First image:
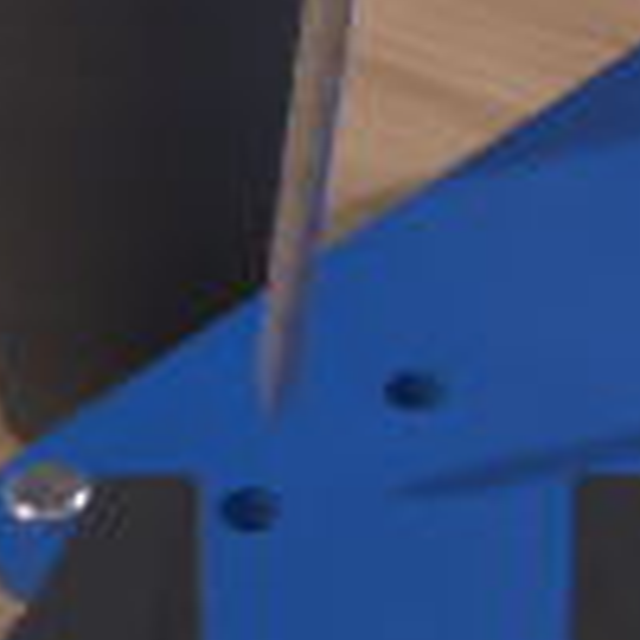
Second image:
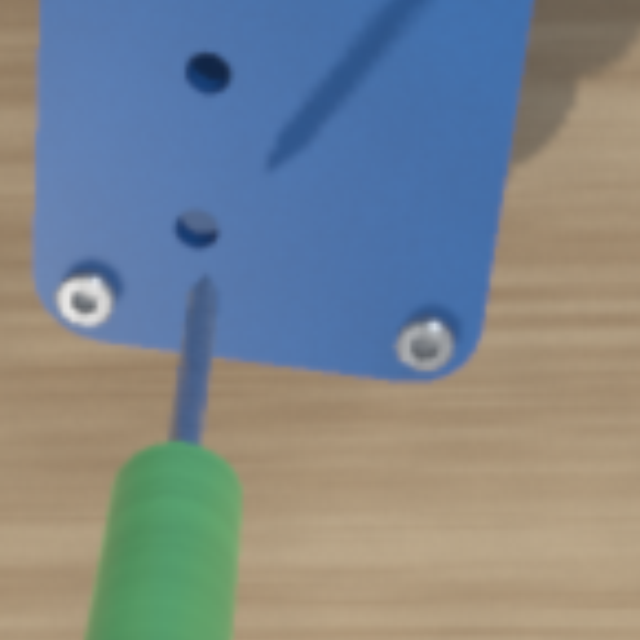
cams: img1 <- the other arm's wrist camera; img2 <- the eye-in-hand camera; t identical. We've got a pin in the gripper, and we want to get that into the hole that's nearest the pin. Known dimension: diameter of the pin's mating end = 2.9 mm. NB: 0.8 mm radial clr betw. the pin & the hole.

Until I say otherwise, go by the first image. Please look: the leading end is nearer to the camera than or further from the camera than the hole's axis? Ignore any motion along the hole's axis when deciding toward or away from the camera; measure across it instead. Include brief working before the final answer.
The first image: leading end at (271, 427), hole at (250, 509)
The second image: leading end at (206, 276), hole at (197, 229)
Let g be the gap along the axis, d the offset away from the first image's camera, and s the offset to the right in the first image
s ≈ 1.6 mm
In the first image it looks 5.2 mm out along the axis: 0.75 g + 0.67 d = 5.2
In the second image it looks 3.9 mm out along the axis: 0.51 g - 0.47 d - 0.72 s = 3.9
Solving: g = 8.4 mm, d = -1.6 mm
So: nearer

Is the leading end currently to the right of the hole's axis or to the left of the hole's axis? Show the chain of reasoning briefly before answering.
Leading end at (271, 427), hole at (250, 509)
Gap along the axis ≈ 8.5 mm
Pushed straight in, it lands at (274, 523)
Its miss has a component of 23.6 px to the right
Scale that way ≈ 14.9 px/mm
Offset = 23.6 / 14.9 = 1.6 mm
So: right

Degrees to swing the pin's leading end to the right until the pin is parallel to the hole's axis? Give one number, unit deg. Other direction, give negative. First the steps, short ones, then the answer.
Leading end at (271, 427)
20 mm back along its center line: (305, 177)
If it were straight, that would be at (263, 175)
The difference has a component of 41.3 px to the right
At about 16.52 px/mm, that's 41.3 / 16.52 = 2.5 mm
Its back end leans asin(2.5 / 20) = 7° that way, so its leading end points to the left
So: +7
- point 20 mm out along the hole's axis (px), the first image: (241, 272)
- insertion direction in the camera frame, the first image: [0.00, 0.74, 0.67]
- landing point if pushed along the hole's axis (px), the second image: (219, 232)
